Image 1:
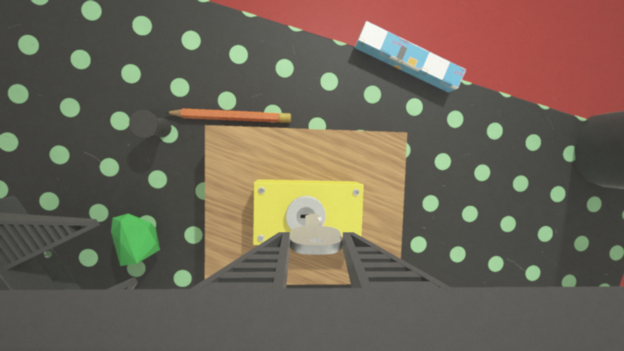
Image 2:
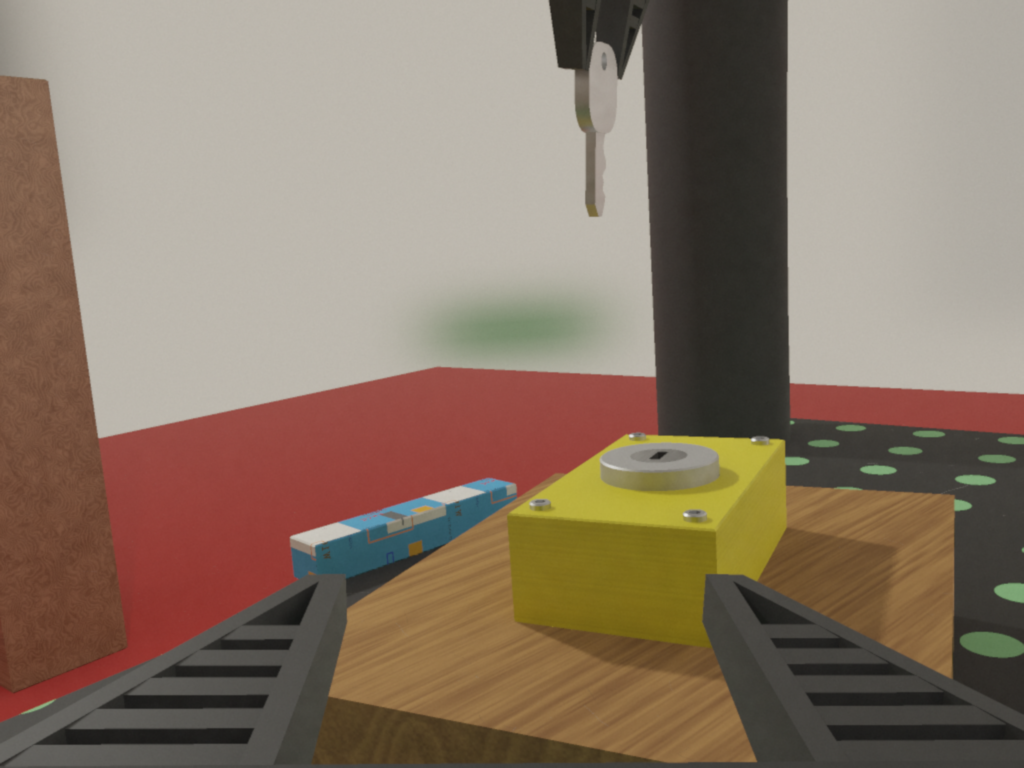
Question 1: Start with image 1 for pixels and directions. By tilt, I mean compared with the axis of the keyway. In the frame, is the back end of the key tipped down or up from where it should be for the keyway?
down
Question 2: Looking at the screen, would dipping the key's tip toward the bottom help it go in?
Yes
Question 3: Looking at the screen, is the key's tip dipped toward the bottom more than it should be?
No
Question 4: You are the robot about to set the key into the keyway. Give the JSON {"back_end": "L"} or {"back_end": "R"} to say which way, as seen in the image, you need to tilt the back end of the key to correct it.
{"back_end": "R"}
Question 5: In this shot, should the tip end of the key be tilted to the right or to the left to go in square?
It should be tilted to the left.
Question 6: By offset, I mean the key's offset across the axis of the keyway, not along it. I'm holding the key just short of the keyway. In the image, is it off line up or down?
up
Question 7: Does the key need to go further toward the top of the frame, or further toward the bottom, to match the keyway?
Further toward the bottom
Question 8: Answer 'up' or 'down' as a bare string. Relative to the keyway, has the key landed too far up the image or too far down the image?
up
